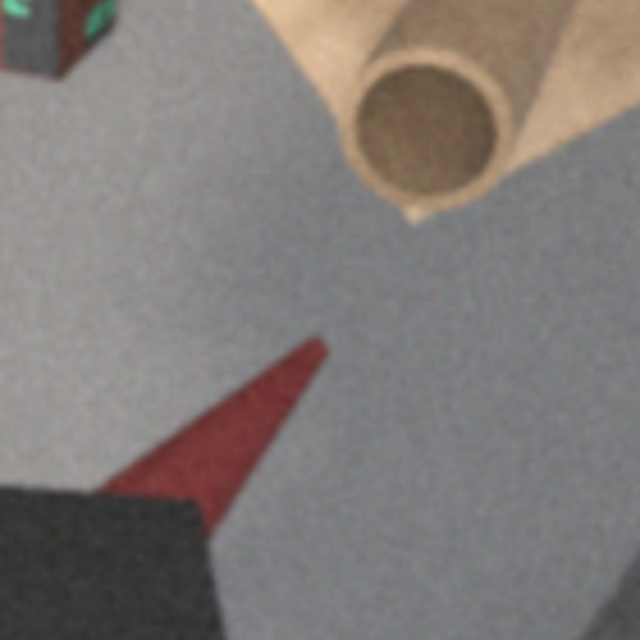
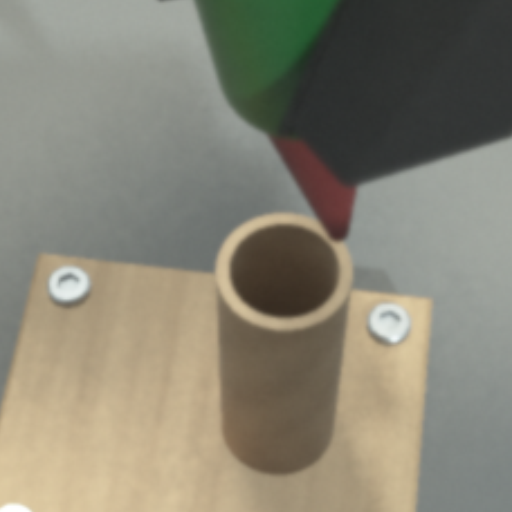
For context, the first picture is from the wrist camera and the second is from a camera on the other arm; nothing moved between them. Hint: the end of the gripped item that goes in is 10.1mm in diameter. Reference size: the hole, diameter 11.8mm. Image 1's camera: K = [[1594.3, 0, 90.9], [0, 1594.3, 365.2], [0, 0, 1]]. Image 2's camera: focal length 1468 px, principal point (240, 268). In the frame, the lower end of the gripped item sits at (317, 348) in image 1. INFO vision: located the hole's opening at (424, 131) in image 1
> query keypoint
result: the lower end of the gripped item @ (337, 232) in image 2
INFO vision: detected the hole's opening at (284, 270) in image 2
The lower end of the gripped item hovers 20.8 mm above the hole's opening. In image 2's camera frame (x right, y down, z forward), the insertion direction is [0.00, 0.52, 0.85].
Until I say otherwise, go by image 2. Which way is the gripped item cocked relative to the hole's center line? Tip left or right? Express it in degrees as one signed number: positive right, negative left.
6

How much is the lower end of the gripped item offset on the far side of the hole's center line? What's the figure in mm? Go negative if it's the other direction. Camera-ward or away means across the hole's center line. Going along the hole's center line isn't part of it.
-8.2

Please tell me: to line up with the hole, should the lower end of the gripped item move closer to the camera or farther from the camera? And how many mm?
8.2 mm farther

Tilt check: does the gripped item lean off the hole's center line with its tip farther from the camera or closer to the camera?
farther
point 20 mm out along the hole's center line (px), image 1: (363, 243)
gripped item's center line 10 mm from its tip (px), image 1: (250, 417)
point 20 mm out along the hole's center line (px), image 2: (289, 159)
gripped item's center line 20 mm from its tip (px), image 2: (320, 135)
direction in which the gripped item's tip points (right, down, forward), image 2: [0.13, 0.35, 0.93]
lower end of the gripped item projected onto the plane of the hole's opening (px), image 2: (327, 341)
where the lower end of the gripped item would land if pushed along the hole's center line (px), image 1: (383, 224)

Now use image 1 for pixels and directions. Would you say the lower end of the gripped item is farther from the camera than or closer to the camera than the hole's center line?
farther

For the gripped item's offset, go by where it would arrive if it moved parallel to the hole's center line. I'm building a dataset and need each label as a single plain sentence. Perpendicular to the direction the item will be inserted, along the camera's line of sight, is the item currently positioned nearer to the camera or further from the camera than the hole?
It is positioned further from the camera.
